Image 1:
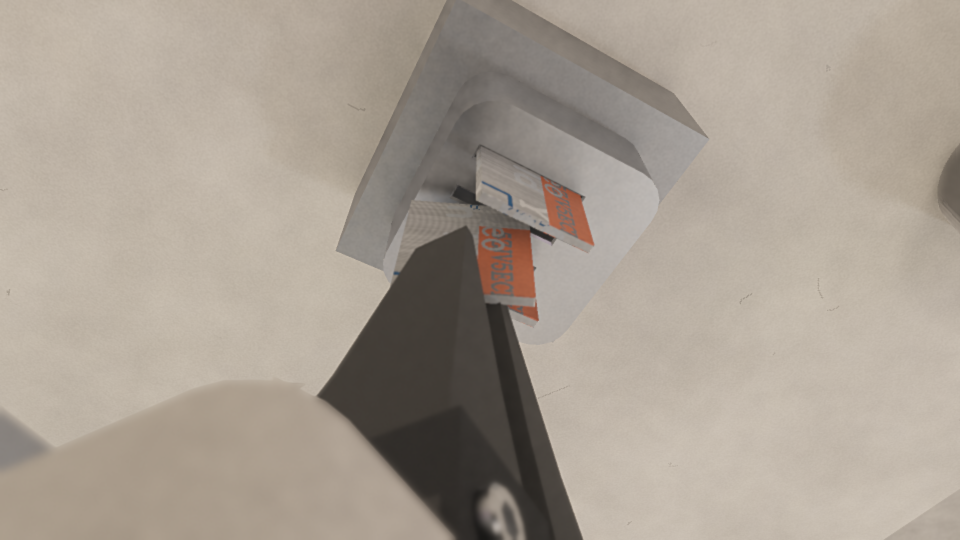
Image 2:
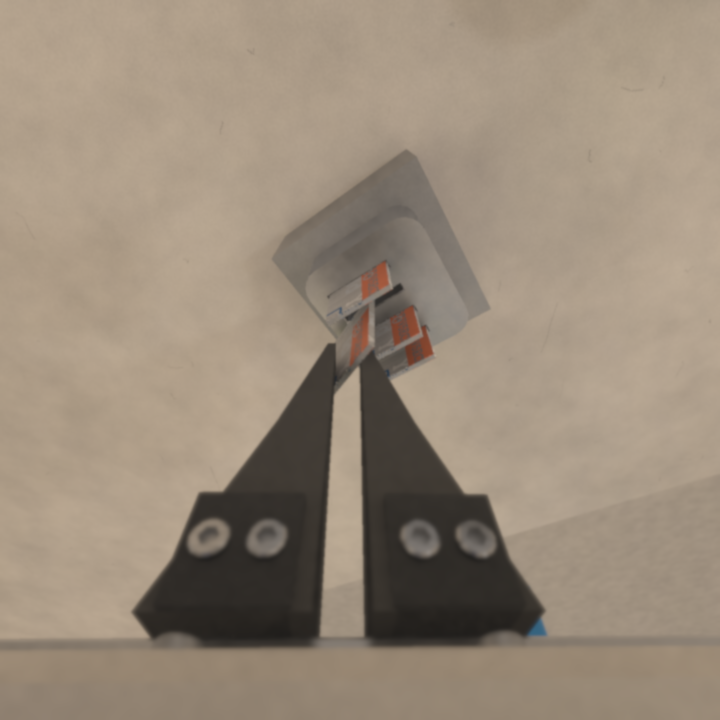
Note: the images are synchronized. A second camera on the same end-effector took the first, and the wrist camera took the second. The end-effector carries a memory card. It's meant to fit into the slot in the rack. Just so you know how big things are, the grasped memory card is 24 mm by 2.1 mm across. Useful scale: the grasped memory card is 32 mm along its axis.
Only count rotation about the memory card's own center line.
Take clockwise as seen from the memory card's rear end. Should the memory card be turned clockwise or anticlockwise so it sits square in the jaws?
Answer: Anticlockwise
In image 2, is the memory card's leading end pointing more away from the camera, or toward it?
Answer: Away
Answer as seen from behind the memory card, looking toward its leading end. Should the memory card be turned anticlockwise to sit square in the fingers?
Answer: Yes
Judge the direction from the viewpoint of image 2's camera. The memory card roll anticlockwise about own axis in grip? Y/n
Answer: No
